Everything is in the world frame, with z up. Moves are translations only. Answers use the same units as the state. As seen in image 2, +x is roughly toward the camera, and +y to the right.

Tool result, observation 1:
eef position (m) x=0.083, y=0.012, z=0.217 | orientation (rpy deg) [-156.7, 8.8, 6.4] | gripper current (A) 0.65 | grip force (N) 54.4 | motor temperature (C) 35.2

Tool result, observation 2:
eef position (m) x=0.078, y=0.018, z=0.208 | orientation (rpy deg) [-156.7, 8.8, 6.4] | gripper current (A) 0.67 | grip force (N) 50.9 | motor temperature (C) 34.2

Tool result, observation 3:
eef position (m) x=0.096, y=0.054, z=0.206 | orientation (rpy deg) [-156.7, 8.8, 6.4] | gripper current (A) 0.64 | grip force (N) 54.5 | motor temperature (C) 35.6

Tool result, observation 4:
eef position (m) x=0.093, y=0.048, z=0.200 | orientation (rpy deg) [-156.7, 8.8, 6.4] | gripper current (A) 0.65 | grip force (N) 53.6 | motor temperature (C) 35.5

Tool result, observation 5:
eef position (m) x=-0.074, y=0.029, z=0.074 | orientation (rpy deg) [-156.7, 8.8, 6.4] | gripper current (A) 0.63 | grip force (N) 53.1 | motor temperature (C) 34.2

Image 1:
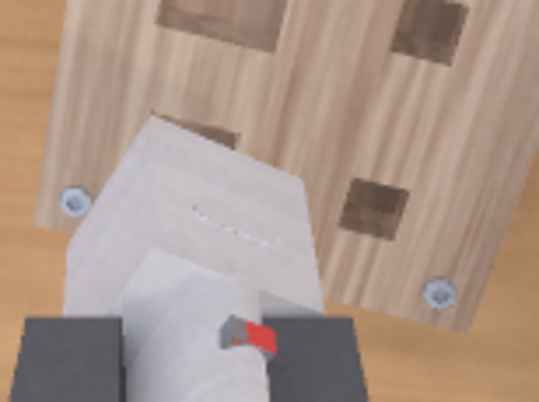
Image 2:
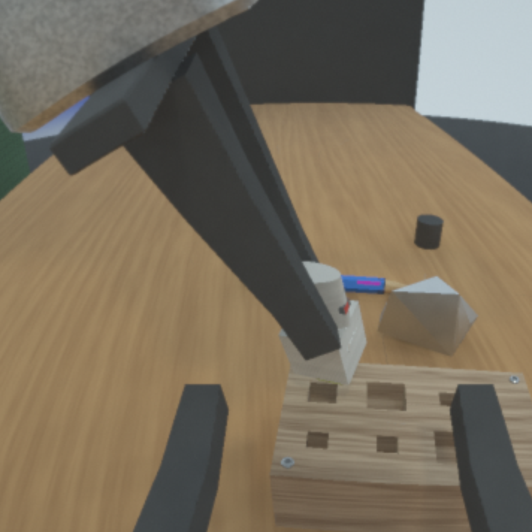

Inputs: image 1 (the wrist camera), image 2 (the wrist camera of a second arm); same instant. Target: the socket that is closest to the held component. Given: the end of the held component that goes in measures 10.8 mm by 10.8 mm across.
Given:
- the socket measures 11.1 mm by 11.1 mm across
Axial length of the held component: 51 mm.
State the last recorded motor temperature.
34.2 C
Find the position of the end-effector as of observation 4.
x=0.093, y=0.048, z=0.200
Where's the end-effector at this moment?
x=-0.074, y=0.029, z=0.074
